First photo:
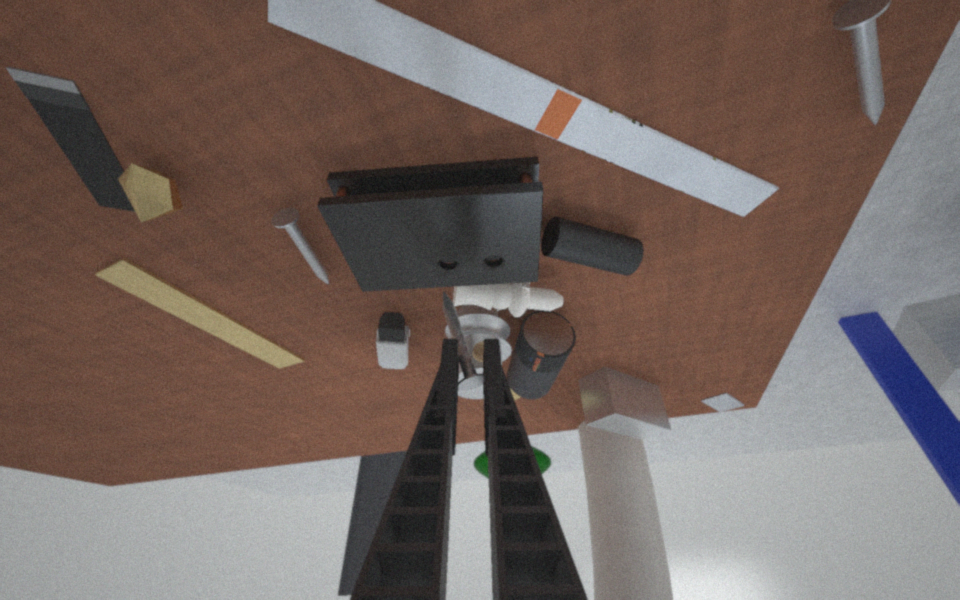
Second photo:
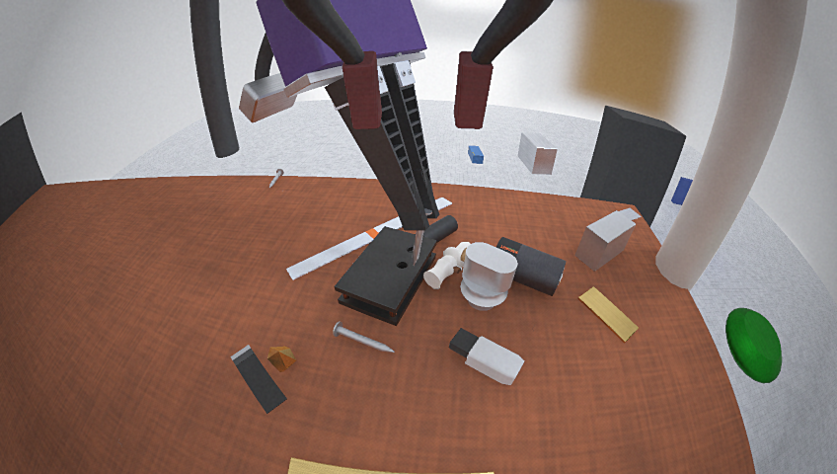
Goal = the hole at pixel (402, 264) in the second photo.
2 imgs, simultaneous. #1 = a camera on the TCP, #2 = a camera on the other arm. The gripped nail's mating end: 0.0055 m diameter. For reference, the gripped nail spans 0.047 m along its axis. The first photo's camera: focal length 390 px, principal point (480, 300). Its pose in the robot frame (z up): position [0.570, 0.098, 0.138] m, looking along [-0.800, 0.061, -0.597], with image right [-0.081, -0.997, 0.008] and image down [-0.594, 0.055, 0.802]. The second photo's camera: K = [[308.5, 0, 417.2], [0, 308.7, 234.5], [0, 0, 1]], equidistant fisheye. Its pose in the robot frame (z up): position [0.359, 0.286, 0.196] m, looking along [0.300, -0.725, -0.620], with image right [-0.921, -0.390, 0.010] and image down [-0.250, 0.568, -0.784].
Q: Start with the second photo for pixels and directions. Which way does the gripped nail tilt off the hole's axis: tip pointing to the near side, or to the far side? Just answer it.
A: Near side

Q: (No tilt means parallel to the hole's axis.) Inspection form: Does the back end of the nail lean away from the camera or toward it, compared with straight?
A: The back end leans 14° away from the camera.

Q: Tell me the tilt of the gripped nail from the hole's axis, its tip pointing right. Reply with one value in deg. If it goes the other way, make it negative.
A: -10

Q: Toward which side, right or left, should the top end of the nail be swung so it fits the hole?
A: left

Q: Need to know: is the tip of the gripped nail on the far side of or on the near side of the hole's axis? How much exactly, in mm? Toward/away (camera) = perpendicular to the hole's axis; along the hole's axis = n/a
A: Near side, 8.0 mm

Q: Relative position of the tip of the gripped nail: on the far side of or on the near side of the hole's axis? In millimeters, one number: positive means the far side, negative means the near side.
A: -8.0
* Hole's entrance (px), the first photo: (448, 266)
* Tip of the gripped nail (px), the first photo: (443, 291)
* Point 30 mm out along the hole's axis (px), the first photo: (445, 322)
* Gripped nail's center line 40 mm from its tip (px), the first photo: (467, 367)
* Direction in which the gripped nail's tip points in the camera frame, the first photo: [-0.30, -0.79, 0.54]
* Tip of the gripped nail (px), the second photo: (413, 265)
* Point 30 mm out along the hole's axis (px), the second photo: (401, 235)
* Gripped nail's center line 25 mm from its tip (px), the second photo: (418, 237)
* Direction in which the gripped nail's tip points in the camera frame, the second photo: [-0.17, 0.90, 0.40]
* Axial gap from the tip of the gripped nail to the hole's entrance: 5.5 mm
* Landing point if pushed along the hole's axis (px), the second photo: (413, 270)
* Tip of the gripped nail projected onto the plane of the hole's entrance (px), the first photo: (444, 282)

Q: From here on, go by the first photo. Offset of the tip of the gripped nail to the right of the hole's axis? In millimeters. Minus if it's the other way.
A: -1.3

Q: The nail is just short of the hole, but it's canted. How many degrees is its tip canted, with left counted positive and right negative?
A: +17°
